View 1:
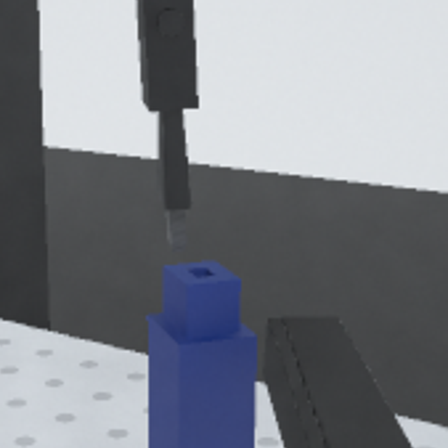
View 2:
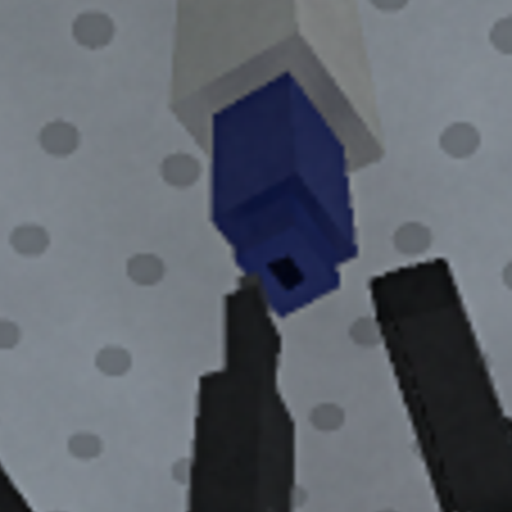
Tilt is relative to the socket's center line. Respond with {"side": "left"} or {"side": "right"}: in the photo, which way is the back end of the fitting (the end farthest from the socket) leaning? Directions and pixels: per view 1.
{"side": "left"}
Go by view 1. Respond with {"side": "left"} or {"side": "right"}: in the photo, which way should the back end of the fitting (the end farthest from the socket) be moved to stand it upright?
{"side": "right"}
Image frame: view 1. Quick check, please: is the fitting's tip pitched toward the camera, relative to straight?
No
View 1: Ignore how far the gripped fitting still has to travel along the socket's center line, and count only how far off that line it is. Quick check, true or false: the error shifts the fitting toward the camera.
False
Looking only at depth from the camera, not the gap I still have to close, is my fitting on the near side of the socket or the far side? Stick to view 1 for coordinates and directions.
It's on the far side.
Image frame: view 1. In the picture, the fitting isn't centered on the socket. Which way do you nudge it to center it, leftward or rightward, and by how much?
Rightward, 3.7 mm
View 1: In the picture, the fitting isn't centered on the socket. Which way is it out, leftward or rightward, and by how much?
Leftward, 3.7 mm
